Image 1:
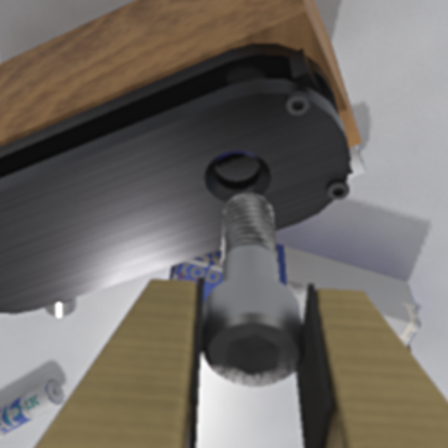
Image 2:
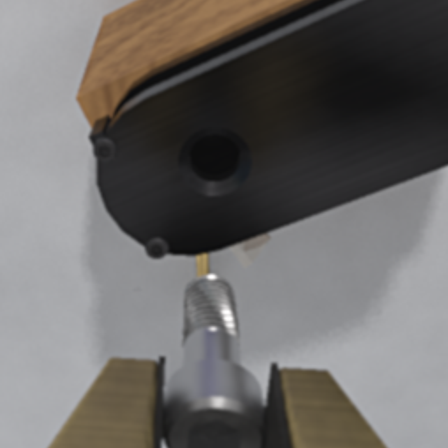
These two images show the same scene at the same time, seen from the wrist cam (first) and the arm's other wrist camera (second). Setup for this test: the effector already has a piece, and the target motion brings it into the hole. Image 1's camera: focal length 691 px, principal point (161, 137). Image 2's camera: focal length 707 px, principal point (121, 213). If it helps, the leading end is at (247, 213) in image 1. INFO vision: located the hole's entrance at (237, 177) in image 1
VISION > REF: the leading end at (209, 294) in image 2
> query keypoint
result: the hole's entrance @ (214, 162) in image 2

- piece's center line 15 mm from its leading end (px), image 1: (250, 277)
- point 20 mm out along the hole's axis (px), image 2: (215, 210)
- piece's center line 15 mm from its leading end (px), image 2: (211, 360)
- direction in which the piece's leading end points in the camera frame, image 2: [0.09, -0.49, 0.87]
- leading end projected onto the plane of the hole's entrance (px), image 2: (209, 222)
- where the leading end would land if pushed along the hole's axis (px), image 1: (242, 126)
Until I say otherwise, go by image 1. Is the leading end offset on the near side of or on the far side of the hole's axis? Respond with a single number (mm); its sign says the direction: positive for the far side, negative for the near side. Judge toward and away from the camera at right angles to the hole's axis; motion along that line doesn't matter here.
-12
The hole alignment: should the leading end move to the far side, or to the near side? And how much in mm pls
12 mm to the far side
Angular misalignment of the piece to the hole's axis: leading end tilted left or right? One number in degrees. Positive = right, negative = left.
1
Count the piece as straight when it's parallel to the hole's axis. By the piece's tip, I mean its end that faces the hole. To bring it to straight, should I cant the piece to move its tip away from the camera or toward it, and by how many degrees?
Tip toward the camera, 4°
